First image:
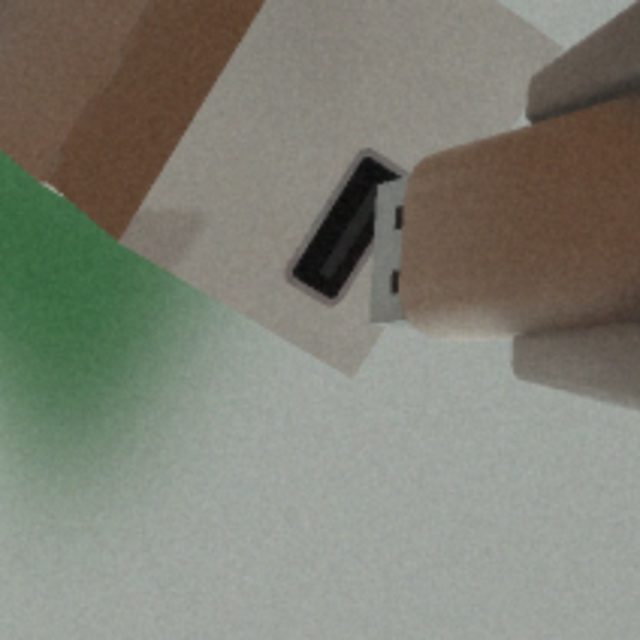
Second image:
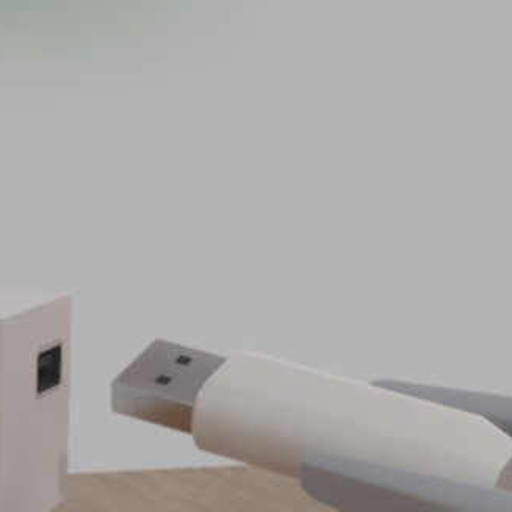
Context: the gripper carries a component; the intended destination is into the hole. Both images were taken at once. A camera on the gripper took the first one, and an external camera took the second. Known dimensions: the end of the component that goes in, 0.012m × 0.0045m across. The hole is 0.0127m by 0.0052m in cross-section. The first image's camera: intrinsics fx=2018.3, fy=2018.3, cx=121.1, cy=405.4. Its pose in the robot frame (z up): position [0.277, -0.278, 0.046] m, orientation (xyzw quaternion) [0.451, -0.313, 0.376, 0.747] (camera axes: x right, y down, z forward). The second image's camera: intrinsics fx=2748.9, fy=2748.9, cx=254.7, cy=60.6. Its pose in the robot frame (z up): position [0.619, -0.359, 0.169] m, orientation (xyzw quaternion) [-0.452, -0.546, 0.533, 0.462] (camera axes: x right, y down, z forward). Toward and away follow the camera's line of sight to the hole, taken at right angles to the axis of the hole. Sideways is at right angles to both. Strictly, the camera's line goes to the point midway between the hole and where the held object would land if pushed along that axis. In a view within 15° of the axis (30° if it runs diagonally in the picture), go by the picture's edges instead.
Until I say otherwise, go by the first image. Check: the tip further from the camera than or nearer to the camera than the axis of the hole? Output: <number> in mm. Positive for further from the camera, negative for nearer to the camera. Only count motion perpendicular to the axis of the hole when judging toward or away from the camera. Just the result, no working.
-0.2

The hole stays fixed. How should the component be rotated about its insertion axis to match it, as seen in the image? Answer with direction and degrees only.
clockwise 24 degrees

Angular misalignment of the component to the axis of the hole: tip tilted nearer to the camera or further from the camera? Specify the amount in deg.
11 degrees further

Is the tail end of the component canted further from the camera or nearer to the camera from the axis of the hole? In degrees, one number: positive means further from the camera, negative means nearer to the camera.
-11
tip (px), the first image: (396, 256)
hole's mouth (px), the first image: (349, 228)
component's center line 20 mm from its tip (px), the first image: (497, 239)
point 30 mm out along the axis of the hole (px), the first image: (498, 318)
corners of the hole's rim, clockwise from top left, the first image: (365, 153), (408, 181), (333, 301), (289, 274)
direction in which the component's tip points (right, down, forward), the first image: [-0.25, -0.01, 0.97]
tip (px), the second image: (133, 374)
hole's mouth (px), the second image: (49, 369)
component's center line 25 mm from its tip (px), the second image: (311, 425)
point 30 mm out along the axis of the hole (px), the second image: (282, 378)
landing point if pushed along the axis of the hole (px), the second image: (48, 370)
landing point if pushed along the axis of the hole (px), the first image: (347, 226)
